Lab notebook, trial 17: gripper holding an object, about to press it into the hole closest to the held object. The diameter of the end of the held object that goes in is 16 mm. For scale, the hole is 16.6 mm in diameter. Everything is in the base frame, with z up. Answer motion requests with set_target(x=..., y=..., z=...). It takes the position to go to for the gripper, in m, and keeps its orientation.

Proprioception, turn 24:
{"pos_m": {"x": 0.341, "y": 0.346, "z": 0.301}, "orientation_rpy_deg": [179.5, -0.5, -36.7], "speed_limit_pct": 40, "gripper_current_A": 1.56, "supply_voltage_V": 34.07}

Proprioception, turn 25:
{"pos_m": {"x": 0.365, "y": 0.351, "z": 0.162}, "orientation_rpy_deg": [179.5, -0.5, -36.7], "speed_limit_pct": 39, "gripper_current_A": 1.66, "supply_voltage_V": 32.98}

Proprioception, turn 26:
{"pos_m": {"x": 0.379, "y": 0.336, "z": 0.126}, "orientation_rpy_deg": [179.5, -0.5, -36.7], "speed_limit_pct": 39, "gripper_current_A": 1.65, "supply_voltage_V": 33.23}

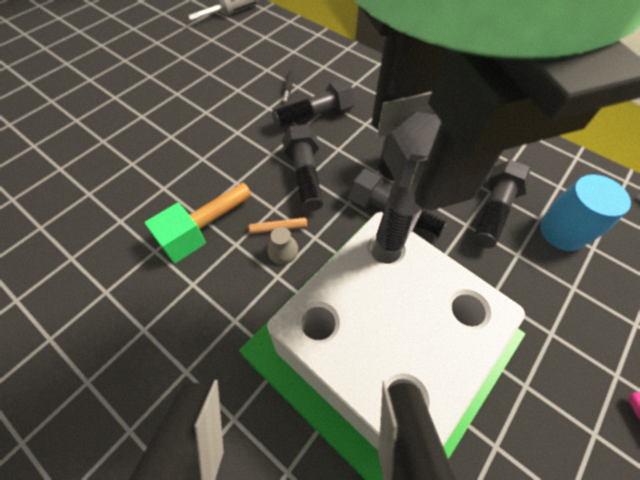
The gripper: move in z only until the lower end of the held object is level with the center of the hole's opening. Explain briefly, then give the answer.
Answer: Now at {"x": 0.379, "y": 0.336, "z": 0.126}
Move by {"x": 0.000, "y": 0.000, "z": -0.006}
x: 0.379 + 0.000 = 0.379
y: 0.336 + 0.000 = 0.336
z: 0.126 - 0.006 = 0.120
Answer: set_target(x=0.379, y=0.336, z=0.120)

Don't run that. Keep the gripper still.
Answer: set_target(x=0.379, y=0.336, z=0.126)

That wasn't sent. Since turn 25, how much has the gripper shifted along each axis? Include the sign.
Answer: {"x": 0.014, "y": -0.015, "z": -0.036}
